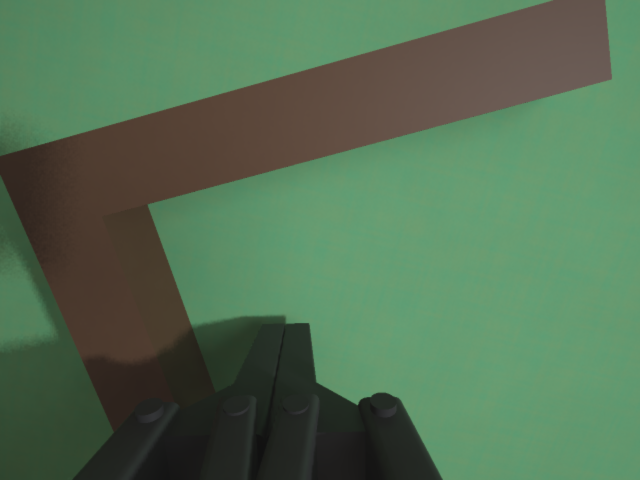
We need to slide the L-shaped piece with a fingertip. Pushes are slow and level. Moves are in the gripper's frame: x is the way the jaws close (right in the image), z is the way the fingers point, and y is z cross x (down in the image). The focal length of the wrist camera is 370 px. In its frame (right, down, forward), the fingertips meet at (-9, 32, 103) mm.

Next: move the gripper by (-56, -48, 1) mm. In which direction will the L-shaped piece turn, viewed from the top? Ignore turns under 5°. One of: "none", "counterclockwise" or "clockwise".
clockwise

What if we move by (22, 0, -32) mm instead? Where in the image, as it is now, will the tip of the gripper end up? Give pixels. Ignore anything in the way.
(389, 443)

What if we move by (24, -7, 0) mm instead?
(372, 330)

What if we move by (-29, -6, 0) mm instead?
(181, 340)

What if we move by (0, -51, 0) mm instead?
(277, 169)
